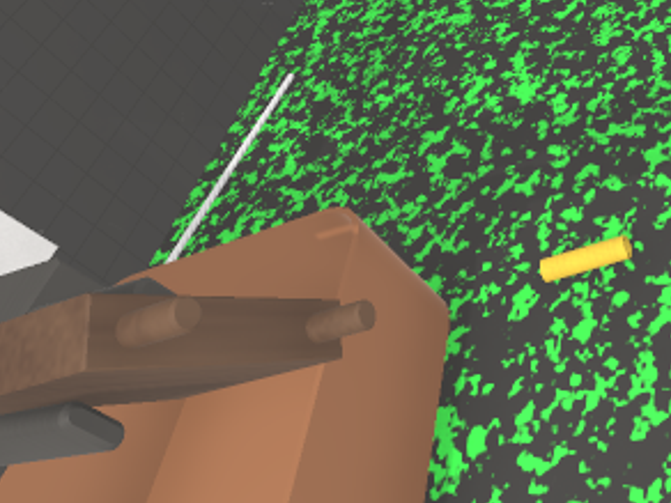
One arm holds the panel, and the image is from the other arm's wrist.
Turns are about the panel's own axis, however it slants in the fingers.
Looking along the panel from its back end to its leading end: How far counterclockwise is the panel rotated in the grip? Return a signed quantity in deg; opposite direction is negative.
-28
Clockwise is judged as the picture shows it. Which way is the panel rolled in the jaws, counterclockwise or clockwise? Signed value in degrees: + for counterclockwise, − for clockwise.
28
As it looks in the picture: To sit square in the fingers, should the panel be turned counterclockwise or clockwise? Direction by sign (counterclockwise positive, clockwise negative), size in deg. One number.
-28
